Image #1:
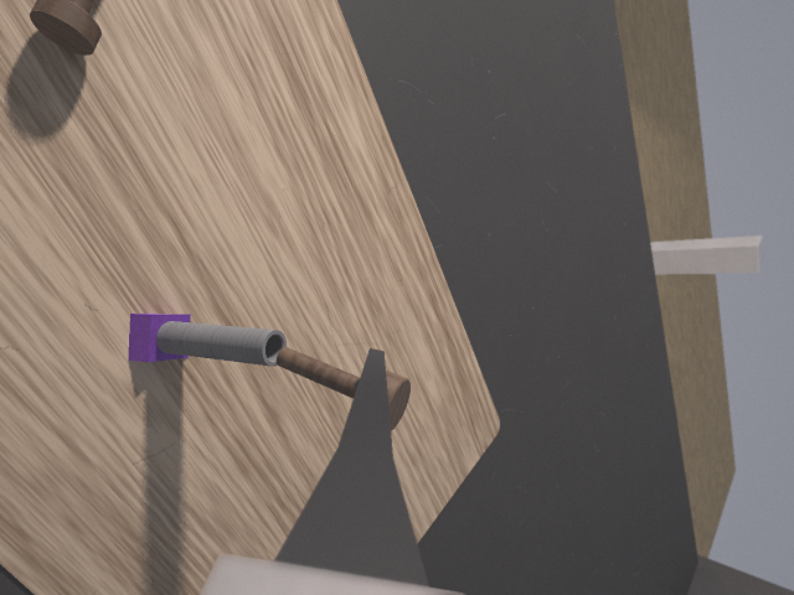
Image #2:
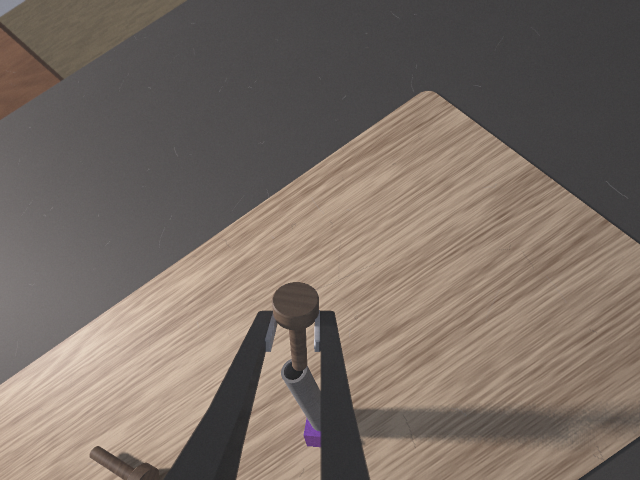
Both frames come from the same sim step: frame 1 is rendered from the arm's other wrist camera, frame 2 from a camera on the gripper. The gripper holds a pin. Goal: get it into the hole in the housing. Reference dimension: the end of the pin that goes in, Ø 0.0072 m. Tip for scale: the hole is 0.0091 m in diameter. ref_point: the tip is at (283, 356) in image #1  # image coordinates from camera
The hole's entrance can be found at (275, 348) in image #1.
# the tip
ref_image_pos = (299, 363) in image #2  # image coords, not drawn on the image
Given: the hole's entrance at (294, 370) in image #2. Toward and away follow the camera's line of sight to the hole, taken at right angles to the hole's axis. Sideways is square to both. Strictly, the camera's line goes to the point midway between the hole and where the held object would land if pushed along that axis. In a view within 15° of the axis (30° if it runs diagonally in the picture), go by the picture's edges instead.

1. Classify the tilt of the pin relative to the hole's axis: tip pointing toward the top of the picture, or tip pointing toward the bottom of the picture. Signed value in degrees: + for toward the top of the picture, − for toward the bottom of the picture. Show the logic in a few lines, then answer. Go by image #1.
Tip at (283, 356)
30 mm back along its center line: (354, 387)
If it were straight, that would be at (356, 365)
The difference has a component of 22.4 px toward the bottom of the picture
At about 3.09 px/mm, that's 22.4 / 3.09 = 7.2 mm
Its back end leans asin(7.2 / 30) = 14° that way, so its tip points toward the top of the picture
=> +14
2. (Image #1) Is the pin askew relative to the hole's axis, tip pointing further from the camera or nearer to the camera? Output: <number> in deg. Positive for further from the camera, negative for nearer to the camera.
-4
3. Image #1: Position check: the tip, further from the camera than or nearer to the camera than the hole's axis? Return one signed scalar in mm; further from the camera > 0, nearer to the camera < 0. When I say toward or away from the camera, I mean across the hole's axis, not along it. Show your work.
Image #1: tip at (283, 356), hole at (275, 348)
Image #2: tip at (299, 363), hole at (294, 370)
Let g be the gap along the axis, d the offset away from image #1's camera, and s the offset downward in image #1
s ≈ 2.6 mm
In image #1 it looks 3.2 mm out along the axis: 0.77 g + 0.63 d - 0.01 s = 3.2
In image #2 it looks 3.7 mm across the axis (right is positive): 0.74 d + 0.67 s = 3.7
Solving: g = 2.0 mm, d = 2.6 mm
=> +2.6
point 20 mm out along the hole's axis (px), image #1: (322, 353)
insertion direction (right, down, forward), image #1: [-0.91, -0.04, 0.42]
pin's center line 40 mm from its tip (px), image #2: (296, 309)
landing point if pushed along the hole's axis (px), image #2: (300, 366)
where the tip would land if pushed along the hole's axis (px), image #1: (278, 356)
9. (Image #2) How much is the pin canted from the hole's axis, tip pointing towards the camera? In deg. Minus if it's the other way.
-8
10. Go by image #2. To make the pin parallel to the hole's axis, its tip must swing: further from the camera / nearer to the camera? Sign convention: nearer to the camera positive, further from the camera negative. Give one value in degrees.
+8
